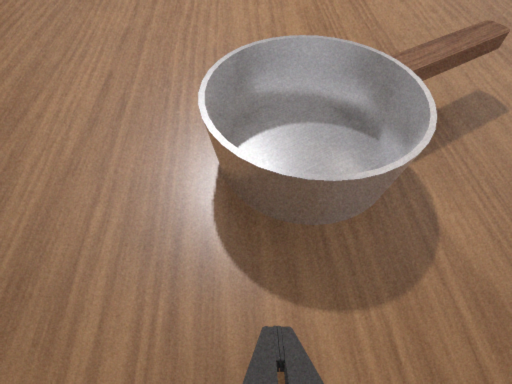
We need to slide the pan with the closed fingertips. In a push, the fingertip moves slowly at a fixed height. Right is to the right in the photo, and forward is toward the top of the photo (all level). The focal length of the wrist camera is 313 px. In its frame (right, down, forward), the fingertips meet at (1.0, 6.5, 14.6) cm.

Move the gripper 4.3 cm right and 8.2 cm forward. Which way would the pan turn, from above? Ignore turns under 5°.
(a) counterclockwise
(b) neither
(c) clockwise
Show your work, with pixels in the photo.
The push goes from (276, 331) to (340, 191).
In the photo, it goes mostly up.
The center of mass is at (316, 129). Projected to the push's height, it's at (315, 136).
The push's line passes right of the center of mass.
Pushing up, right of the center of mass, turns it counterclockwise.
Answer: a

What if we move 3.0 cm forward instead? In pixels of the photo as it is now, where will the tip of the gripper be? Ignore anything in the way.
(274, 269)

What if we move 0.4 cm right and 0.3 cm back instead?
(284, 336)
